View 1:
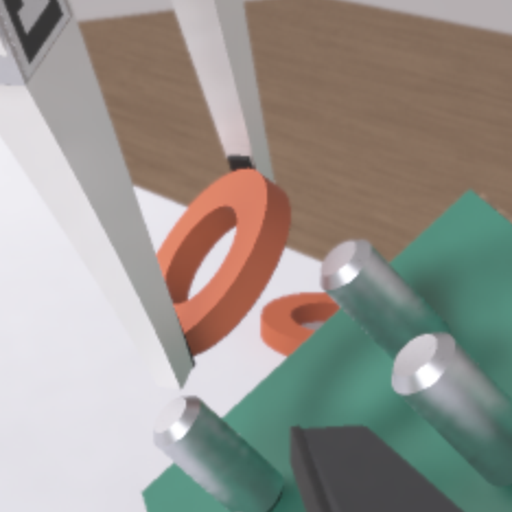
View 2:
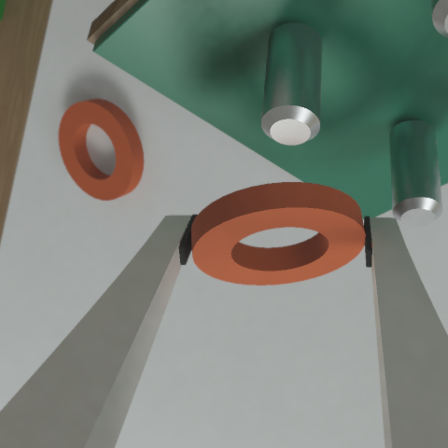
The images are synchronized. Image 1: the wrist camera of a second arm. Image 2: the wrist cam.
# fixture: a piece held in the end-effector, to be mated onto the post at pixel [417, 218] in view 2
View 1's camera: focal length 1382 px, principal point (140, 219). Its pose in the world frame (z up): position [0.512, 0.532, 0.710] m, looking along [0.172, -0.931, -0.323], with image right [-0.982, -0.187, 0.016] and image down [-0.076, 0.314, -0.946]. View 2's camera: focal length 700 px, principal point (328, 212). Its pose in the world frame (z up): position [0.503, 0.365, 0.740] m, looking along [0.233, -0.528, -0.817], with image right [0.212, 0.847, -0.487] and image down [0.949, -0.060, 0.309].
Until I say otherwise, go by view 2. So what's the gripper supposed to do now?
Swing the piece's back end 8° left and 5° closer to the camera, pivoting on its leading end. Move the piece 34.8 mm right. Then slide it straight on.
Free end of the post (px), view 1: (169, 414)
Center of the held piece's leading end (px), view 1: (224, 271)
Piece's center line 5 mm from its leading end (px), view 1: (205, 258)
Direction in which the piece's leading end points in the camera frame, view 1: [0.78, 0.52, 0.35]
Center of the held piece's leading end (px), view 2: (277, 226)
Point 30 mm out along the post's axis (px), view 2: (425, 329)
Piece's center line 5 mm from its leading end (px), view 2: (279, 244)
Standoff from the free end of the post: 3.7 mm
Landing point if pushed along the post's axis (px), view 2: (278, 213)
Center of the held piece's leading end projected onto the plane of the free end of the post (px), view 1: (235, 282)
